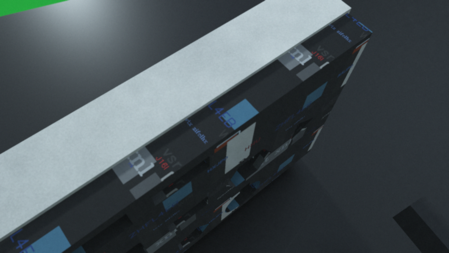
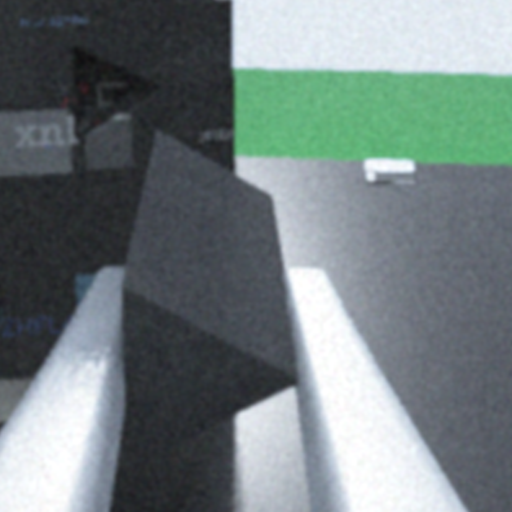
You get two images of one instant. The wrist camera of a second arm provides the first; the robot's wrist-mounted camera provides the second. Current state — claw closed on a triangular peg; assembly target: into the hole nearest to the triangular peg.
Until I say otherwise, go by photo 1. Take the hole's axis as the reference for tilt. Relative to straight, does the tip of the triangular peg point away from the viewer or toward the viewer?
away
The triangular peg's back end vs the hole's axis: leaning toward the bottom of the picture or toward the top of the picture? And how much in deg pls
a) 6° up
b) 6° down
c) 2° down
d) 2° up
b
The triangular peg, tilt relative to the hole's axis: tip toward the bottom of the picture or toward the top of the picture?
up
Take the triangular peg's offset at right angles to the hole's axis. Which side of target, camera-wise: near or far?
Far.
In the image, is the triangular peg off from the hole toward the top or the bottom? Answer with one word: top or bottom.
top
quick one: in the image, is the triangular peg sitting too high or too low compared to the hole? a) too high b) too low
a
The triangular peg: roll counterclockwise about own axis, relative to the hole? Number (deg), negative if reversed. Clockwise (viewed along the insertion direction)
-2
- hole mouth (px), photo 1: (301, 128)
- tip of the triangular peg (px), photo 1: (408, 206)
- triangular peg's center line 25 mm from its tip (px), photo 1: (443, 245)
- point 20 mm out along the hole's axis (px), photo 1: (325, 151)
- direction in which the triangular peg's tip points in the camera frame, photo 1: [-0.52, -0.75, 0.41]
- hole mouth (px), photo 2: (102, 93)
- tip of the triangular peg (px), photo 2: (195, 194)
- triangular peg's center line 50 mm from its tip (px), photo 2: (187, 328)
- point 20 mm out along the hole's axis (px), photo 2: (105, 113)
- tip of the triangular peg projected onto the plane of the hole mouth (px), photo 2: (159, 97)
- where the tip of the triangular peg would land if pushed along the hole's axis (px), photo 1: (315, 118)
